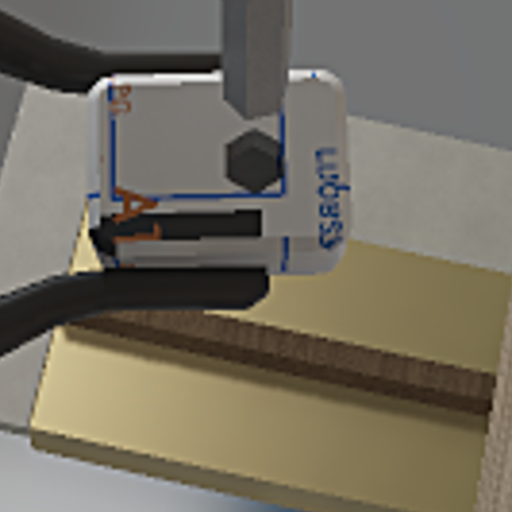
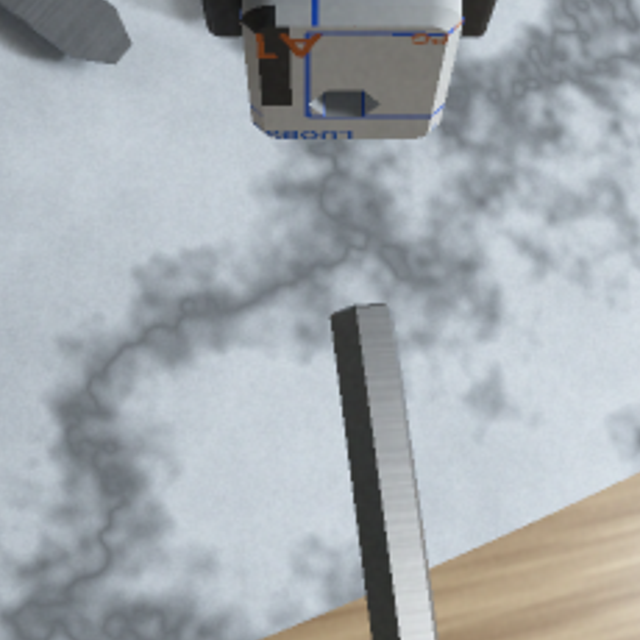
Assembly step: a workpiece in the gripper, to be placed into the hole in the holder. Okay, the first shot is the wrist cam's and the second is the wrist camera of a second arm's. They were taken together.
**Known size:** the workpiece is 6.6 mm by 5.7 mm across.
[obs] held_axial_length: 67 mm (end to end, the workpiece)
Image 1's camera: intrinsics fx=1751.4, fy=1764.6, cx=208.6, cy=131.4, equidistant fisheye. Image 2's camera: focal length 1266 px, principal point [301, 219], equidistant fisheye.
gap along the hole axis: 22.1 mm
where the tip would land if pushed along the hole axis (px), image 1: [253, 148]
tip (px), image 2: [361, 311]
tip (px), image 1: [255, 92]
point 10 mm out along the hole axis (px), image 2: [345, 195]

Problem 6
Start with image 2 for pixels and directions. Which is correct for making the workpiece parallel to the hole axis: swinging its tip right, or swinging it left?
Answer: right

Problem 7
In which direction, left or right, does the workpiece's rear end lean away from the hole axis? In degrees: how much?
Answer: right, 7 deg
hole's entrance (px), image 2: [344, 104]
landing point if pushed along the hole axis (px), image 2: [358, 104]
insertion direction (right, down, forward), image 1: [0.01, 0.25, 0.97]
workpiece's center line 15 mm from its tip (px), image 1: [256, 26]

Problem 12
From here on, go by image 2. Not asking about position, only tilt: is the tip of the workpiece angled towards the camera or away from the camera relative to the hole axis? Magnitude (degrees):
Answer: 0 deg

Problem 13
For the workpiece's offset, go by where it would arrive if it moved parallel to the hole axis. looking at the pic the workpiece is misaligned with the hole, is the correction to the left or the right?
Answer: to the left

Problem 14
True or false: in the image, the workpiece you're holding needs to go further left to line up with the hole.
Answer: True
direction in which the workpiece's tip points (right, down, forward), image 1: [0.02, 0.37, 0.93]
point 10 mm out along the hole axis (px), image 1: [255, 138]

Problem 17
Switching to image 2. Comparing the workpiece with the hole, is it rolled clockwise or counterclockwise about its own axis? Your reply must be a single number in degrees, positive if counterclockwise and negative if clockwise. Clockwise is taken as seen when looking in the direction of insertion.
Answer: -18
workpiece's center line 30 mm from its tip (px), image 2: [402, 619]
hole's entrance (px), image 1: [254, 161]
